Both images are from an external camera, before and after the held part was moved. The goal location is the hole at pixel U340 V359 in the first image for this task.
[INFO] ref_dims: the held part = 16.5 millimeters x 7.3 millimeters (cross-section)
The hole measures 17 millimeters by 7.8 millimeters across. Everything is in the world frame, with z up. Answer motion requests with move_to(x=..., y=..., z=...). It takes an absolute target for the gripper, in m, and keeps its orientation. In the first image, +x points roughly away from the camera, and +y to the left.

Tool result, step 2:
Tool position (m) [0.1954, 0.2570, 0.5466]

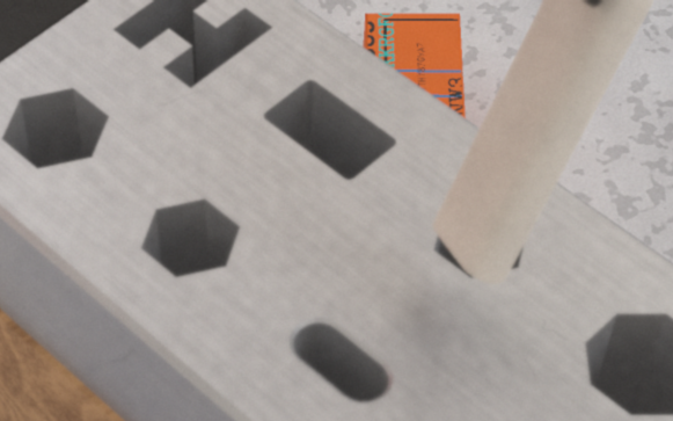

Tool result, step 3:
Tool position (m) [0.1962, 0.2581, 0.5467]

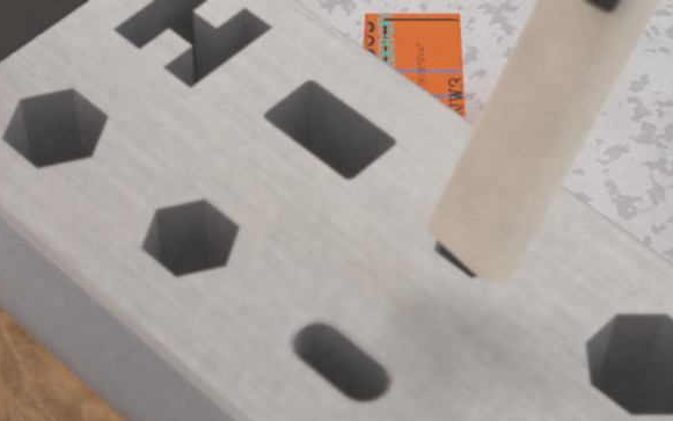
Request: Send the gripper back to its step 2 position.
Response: move_to(x=0.1954, y=0.2570, z=0.5466)
